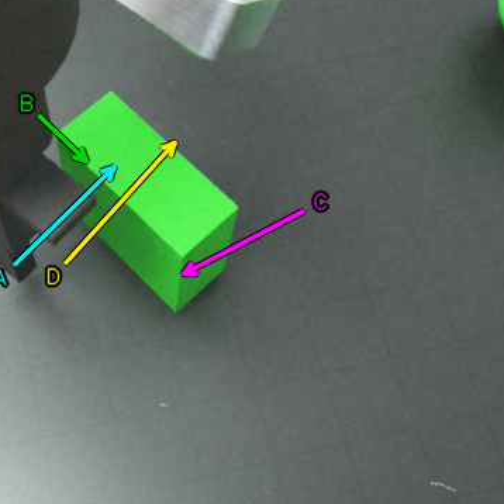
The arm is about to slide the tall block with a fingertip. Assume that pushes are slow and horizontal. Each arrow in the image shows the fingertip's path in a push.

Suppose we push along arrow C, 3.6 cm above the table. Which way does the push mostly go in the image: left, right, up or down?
left

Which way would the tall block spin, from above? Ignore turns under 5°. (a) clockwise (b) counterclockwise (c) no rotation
a
